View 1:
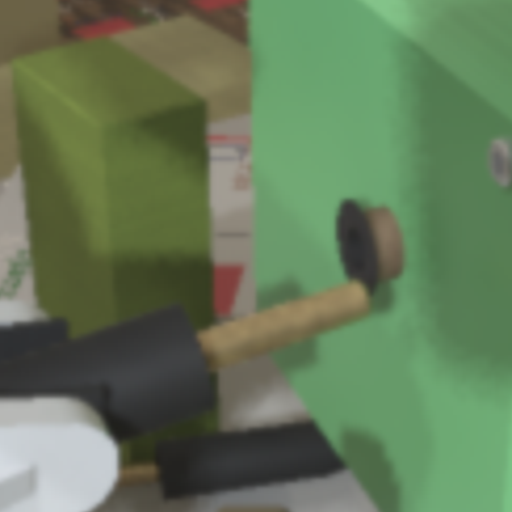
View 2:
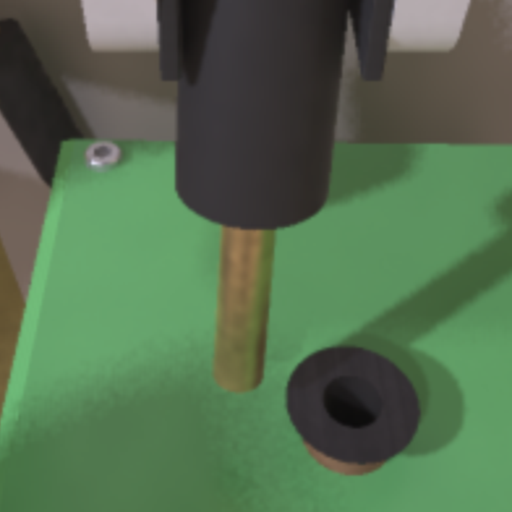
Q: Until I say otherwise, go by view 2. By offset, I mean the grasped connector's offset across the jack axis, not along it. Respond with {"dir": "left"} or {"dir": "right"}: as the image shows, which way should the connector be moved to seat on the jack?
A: {"dir": "right"}

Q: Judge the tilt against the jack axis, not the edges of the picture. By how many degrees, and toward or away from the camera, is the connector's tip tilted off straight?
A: 8 degrees, toward the camera.

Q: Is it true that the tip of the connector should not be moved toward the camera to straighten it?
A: Yes

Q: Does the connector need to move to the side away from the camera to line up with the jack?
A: Yes

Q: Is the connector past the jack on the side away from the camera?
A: No
